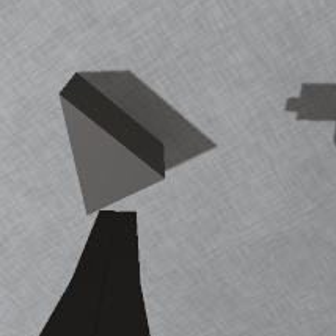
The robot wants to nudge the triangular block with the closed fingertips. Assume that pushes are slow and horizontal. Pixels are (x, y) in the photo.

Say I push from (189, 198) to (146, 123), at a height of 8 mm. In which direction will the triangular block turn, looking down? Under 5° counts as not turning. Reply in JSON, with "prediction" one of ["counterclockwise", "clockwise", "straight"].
{"prediction": "counterclockwise"}
